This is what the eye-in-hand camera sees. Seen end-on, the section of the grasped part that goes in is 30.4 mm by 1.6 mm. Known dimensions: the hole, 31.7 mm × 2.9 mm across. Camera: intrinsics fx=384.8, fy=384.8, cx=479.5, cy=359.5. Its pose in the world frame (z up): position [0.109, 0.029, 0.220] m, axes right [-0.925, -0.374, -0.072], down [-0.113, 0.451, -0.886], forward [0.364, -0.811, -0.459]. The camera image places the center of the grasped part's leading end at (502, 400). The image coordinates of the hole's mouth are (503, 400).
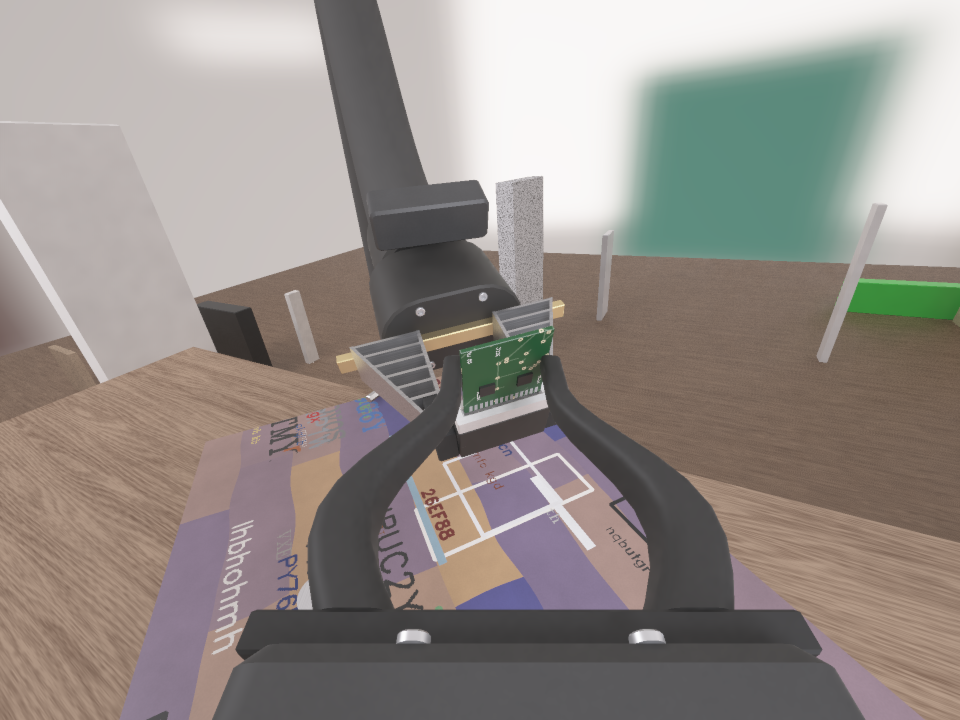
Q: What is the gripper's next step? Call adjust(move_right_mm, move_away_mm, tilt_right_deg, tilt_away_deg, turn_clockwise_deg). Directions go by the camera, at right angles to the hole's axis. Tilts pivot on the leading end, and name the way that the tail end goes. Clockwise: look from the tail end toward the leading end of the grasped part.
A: adjust(0.2, 0.3, 0, 0, 0)
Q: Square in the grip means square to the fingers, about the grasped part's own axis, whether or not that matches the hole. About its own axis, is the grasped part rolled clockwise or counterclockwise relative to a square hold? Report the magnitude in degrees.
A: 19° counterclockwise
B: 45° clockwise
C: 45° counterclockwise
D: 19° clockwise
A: A
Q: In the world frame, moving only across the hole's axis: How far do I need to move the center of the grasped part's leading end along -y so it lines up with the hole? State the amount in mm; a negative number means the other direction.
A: 0
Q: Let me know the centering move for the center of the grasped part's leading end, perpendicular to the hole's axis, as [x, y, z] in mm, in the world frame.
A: [-0.2, -0.4, 0.1]
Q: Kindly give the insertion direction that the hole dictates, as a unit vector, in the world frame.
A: [0.22, -0.38, -0.90]
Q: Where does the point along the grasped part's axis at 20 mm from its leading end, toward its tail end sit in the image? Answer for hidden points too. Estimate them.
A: (505, 369)
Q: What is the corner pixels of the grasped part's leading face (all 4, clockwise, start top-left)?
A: (463, 410), (538, 387), (540, 391), (464, 413)
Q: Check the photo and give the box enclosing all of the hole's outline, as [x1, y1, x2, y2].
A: [462, 385, 542, 415]
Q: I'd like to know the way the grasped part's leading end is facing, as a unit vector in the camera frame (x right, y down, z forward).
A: [0.00, 0.60, 0.80]
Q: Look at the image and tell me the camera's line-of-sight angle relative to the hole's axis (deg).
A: 31
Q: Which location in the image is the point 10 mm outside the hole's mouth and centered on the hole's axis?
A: (504, 385)
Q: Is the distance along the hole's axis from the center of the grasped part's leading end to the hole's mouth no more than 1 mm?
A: yes
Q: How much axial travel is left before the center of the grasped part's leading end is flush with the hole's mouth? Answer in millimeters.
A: 0 mm
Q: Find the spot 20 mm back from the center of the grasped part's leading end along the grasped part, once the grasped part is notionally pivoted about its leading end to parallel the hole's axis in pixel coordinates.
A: (505, 369)
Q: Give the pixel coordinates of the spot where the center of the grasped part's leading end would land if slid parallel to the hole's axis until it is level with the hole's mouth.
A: (502, 400)
